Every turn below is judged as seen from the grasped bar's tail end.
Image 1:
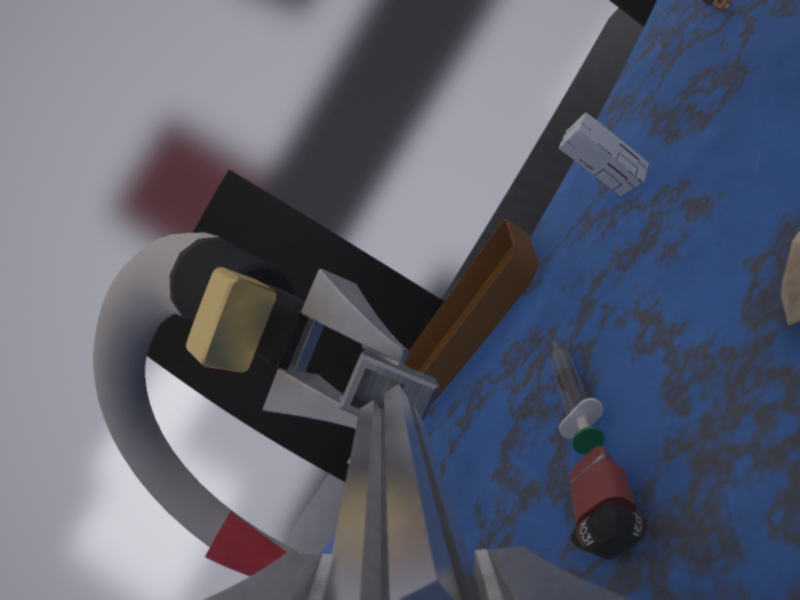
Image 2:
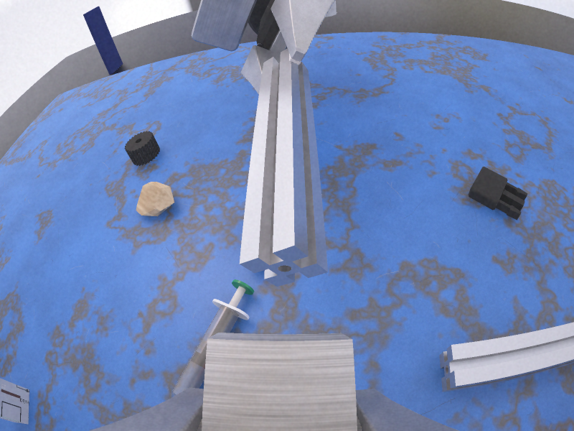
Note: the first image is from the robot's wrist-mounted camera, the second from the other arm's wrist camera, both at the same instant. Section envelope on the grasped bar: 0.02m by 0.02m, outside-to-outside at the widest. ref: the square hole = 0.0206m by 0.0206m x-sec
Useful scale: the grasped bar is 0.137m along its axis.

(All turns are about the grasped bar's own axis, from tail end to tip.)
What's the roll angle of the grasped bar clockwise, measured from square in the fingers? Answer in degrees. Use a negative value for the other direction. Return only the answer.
-31
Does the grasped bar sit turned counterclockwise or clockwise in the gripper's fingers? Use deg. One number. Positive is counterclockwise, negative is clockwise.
31
